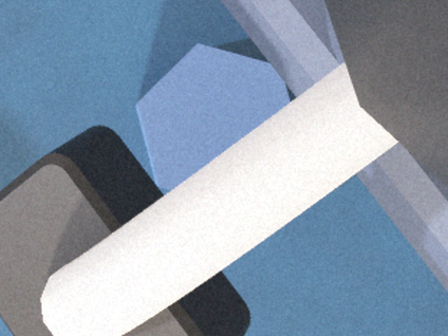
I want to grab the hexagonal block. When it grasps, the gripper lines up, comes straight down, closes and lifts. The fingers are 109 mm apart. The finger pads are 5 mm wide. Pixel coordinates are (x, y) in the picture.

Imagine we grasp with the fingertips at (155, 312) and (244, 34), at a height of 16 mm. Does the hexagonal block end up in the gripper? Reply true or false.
true
